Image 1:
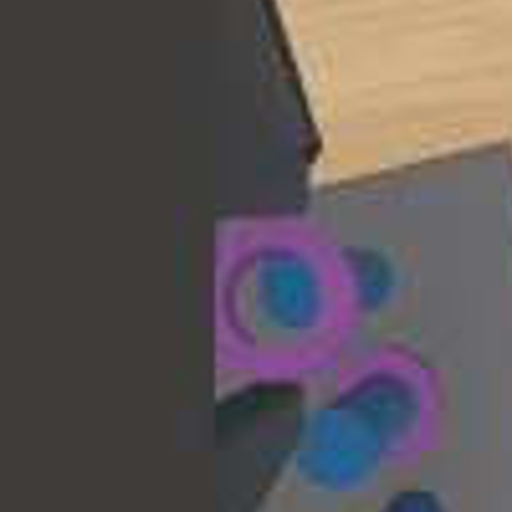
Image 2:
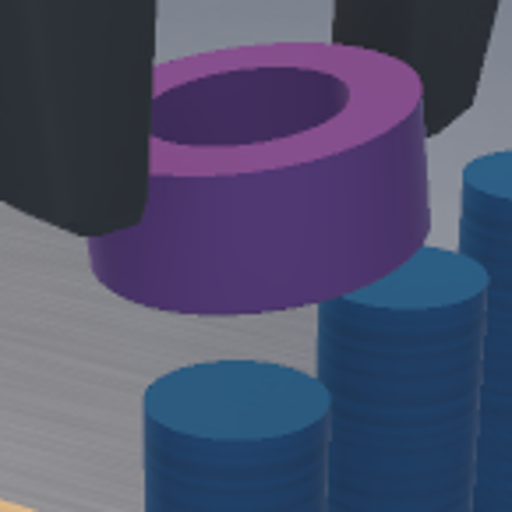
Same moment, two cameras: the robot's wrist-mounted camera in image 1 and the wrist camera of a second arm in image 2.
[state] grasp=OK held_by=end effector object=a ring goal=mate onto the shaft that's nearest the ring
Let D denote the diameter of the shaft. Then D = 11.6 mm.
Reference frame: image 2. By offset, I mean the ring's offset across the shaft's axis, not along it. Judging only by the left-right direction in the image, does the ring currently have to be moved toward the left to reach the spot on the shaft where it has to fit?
Yes

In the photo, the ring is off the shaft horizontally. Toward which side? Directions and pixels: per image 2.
The right side

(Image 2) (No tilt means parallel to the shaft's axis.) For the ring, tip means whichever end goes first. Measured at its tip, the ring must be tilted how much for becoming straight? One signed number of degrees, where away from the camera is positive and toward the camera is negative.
-2°

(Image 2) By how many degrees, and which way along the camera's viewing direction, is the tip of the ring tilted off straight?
2° away from the camera

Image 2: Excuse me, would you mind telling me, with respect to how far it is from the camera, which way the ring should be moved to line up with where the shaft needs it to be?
Nearer the camera

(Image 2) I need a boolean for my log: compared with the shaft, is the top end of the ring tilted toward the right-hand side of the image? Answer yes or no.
no
